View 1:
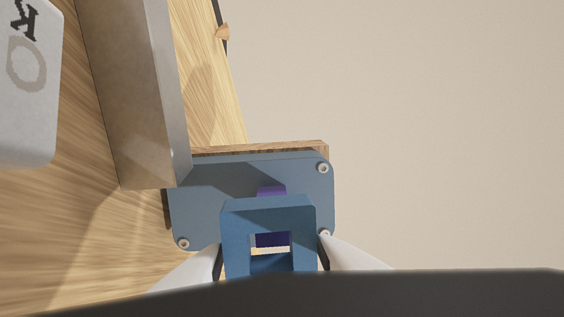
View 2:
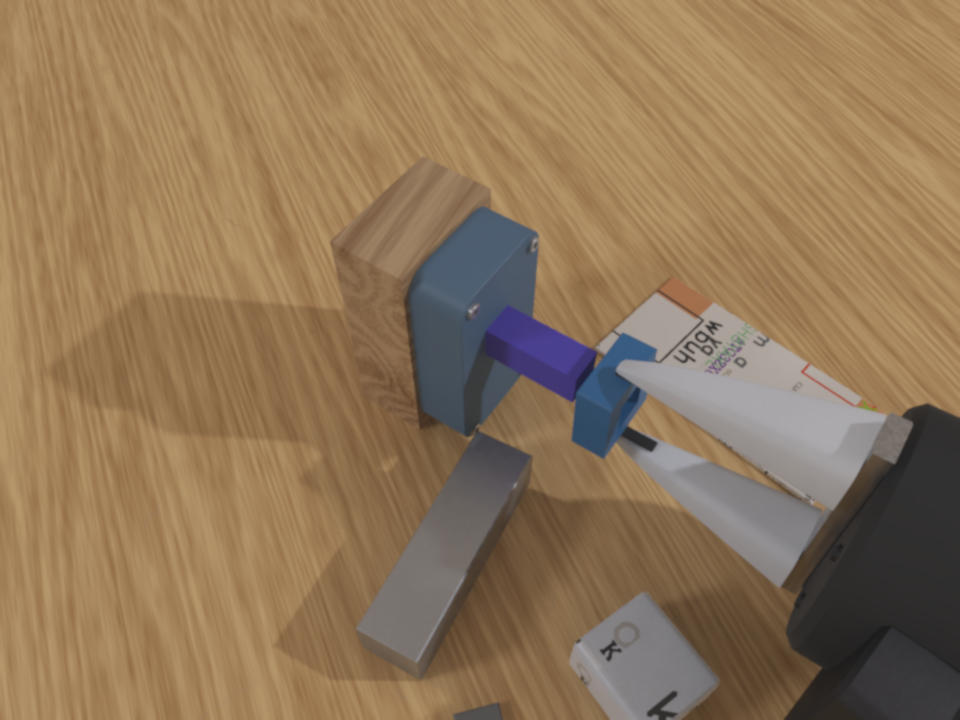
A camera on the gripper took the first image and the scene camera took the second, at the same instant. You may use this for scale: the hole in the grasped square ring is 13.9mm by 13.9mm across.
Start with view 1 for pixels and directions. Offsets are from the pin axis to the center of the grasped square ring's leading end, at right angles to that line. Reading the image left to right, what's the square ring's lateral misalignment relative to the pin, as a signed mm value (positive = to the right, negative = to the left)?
-1.2 mm
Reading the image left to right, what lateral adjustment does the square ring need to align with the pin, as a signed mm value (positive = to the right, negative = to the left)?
+1.2 mm
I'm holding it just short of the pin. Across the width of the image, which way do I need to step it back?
To the right.
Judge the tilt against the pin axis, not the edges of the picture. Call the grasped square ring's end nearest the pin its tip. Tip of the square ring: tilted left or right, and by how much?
Left by 2°
